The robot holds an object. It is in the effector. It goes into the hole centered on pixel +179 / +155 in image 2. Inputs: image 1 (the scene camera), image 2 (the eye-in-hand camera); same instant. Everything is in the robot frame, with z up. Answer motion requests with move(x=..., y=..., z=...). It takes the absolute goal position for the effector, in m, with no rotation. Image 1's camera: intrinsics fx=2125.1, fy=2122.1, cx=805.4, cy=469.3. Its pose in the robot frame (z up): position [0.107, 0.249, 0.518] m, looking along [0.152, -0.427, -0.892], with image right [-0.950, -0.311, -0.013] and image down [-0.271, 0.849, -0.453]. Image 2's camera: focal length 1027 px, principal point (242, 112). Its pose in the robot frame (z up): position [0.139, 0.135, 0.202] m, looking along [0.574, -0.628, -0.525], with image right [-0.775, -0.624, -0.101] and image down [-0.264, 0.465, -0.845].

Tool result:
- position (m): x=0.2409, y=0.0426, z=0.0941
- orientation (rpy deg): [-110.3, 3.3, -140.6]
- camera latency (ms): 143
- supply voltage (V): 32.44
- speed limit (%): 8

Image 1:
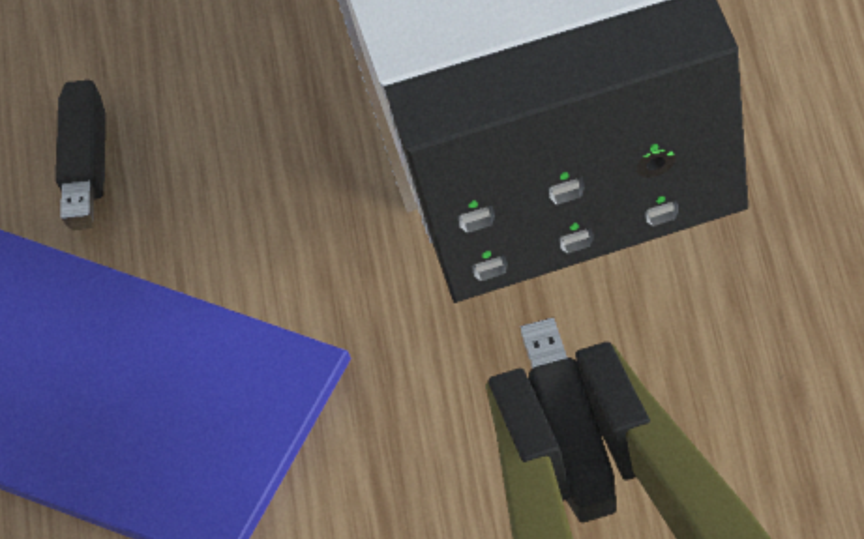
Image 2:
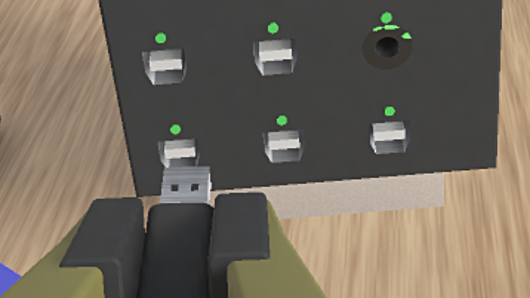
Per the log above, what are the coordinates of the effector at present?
x=0.2409, y=0.0426, z=0.0941
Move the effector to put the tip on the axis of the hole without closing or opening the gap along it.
move(x=0.2447, y=0.0456, z=0.0811)
